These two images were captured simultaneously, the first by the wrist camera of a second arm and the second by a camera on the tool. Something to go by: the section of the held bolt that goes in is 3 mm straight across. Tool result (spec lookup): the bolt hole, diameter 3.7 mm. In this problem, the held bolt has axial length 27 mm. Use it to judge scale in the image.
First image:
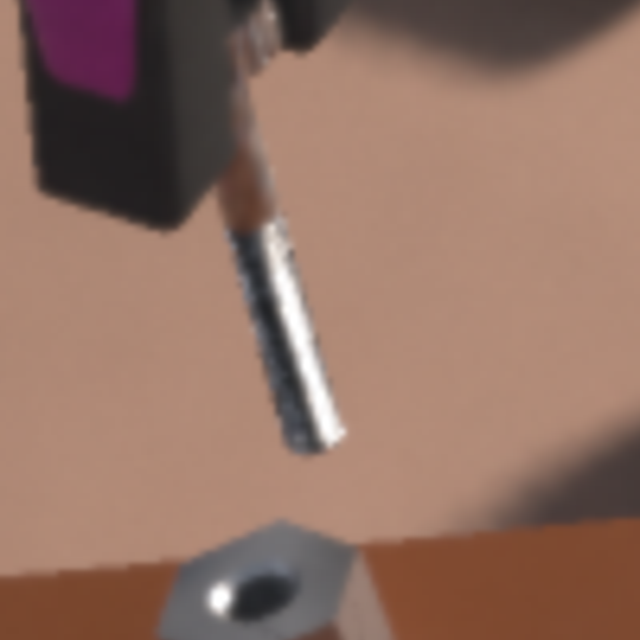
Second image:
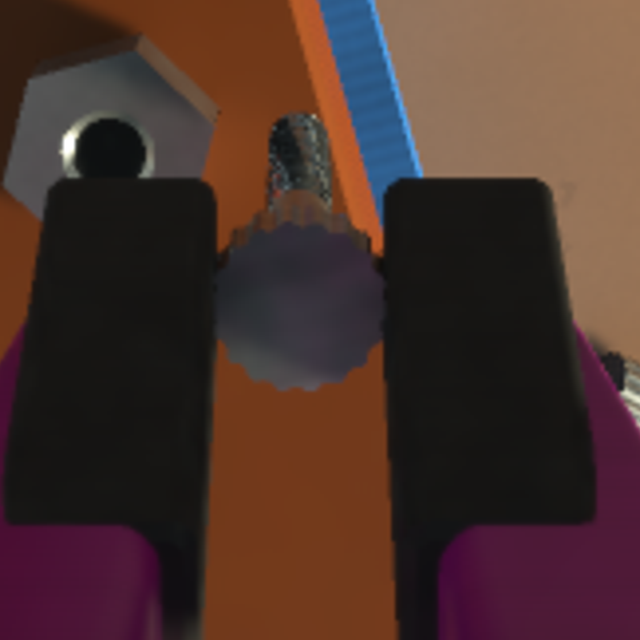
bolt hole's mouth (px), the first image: (257, 591)
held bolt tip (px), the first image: (314, 438)
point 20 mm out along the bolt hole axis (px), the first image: (132, 274)
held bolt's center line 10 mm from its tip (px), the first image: (271, 284)
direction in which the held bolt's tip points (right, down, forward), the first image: [0.19, 0.78, 0.59]
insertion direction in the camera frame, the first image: [0.27, 0.79, 0.55]
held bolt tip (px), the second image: (299, 140)
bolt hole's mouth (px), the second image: (108, 156)
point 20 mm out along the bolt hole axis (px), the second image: (78, 233)
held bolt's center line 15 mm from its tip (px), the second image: (299, 224)
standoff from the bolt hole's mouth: 2 mm
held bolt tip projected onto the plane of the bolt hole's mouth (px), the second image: (299, 134)
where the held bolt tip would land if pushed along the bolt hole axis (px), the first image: (324, 465)
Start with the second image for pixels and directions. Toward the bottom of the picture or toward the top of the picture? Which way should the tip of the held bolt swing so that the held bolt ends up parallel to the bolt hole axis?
down
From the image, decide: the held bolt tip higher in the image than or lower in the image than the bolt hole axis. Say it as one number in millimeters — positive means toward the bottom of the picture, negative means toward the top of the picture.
-1
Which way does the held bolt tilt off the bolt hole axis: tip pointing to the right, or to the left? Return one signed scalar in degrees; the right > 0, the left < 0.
0
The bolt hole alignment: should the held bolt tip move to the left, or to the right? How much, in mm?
9 mm left
